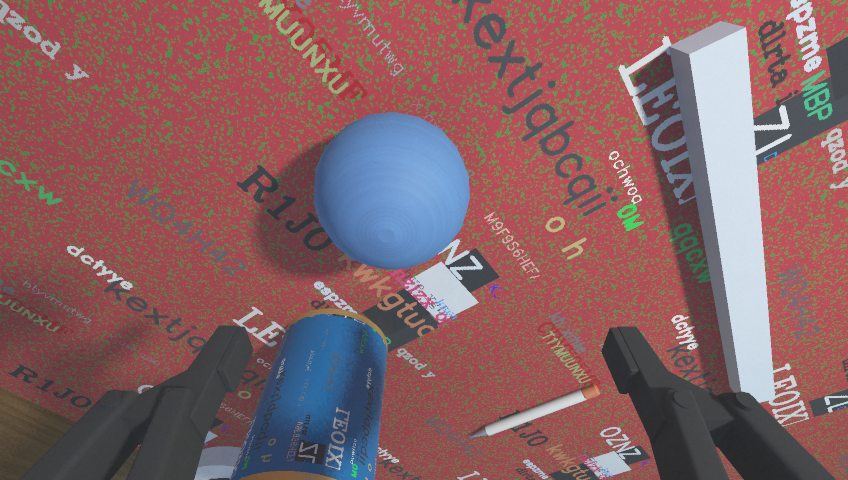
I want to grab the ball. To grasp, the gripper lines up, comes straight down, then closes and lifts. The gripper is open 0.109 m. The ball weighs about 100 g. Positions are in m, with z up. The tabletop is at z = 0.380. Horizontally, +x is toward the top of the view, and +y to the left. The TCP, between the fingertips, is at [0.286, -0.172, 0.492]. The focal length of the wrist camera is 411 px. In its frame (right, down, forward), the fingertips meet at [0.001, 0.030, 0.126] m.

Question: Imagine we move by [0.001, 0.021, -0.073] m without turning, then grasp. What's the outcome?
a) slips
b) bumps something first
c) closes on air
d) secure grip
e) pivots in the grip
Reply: d
